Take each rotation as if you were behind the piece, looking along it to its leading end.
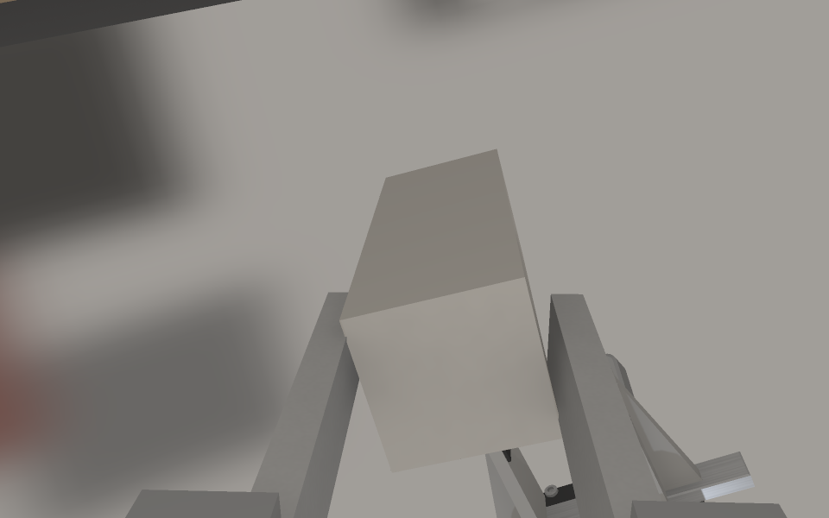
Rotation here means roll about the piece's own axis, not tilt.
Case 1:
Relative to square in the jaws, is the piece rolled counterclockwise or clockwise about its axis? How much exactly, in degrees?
Counterclockwise, 15°
